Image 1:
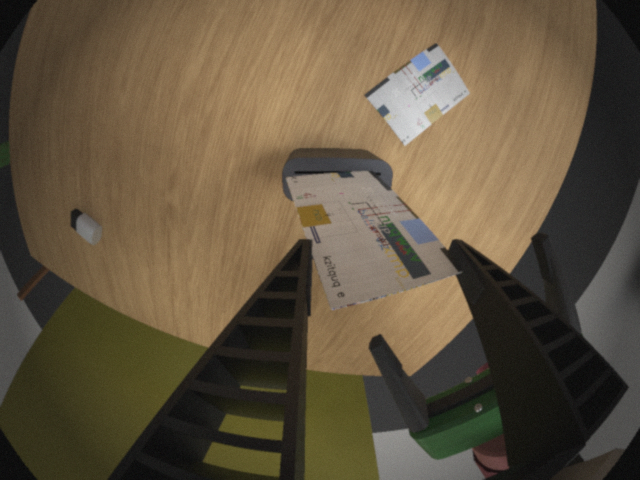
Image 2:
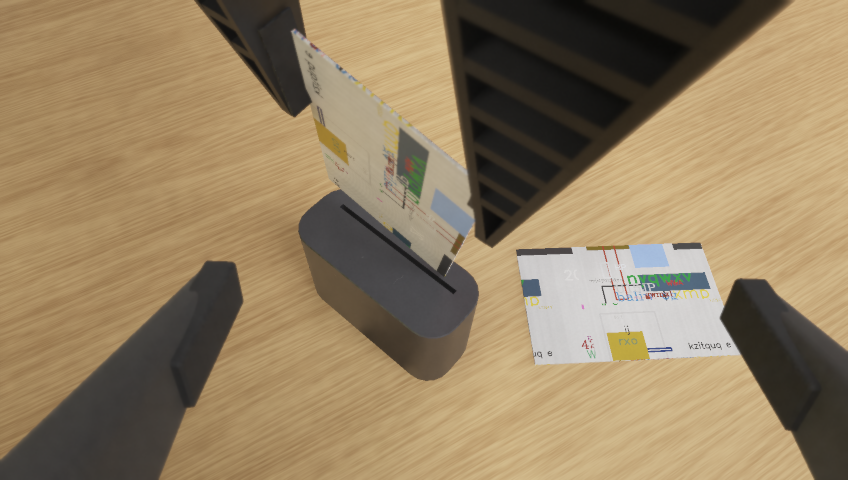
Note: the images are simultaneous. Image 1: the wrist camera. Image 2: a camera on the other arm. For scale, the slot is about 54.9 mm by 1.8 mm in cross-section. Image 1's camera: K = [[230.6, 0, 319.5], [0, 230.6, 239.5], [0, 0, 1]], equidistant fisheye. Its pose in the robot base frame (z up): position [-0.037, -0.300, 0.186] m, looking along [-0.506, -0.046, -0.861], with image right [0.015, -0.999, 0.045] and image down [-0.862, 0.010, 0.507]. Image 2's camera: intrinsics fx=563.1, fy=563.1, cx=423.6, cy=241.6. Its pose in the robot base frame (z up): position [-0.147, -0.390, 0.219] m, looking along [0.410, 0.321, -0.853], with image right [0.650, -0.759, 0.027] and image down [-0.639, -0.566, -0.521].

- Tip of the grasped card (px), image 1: (331, 173)
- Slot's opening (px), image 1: (338, 172)
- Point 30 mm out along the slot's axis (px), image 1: (346, 186)
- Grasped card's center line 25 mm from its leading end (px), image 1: (346, 194)
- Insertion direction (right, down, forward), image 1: [-0.05, -0.51, 0.86]
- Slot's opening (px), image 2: (395, 247)
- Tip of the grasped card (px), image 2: (386, 226)
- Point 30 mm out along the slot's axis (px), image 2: (394, 198)
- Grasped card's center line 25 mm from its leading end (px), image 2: (386, 203)
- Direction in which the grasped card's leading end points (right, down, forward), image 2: [-0.07, 0.25, 0.96]
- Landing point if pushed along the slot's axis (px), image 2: (386, 237)
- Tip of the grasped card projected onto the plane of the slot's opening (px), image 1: (330, 170)
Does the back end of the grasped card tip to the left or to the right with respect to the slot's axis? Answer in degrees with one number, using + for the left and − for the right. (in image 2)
-2
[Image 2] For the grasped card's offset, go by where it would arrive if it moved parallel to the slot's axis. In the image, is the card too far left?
Yes
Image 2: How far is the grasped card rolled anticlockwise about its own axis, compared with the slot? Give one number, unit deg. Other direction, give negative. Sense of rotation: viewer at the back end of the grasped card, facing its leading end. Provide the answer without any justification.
1
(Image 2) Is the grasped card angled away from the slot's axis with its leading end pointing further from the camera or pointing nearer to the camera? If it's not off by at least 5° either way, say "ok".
Further
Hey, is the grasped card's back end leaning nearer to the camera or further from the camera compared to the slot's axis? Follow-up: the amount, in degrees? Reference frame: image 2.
17° nearer
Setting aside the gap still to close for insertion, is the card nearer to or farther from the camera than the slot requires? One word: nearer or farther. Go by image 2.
farther
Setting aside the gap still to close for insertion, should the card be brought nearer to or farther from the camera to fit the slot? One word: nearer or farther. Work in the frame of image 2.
nearer
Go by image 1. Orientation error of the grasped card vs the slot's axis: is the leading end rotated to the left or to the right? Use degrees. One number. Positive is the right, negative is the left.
-13
